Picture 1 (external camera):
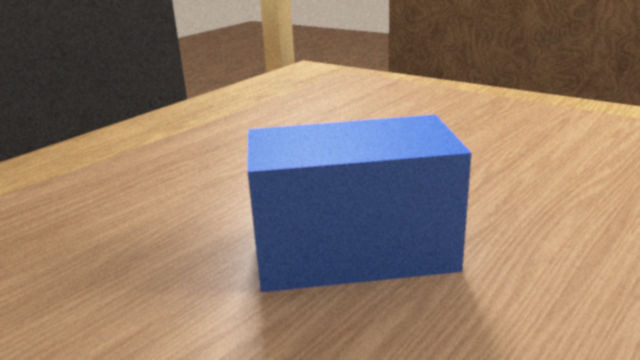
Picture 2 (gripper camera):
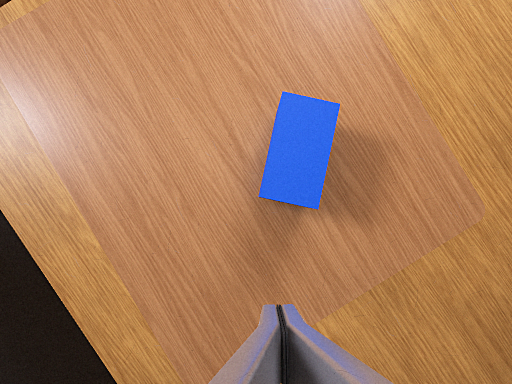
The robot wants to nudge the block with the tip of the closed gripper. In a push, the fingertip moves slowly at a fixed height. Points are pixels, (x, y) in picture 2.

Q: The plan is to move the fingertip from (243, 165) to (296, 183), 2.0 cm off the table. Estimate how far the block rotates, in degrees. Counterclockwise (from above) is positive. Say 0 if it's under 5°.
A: 48
